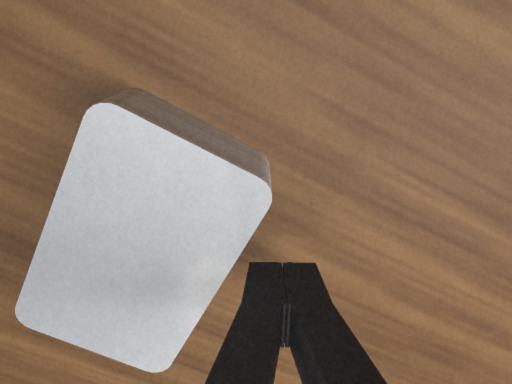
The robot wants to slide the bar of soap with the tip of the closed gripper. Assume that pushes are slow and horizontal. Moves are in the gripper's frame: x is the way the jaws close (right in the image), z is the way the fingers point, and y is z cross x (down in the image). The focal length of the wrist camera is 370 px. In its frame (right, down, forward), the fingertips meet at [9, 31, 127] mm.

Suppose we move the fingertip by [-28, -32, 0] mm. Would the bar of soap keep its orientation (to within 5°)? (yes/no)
no
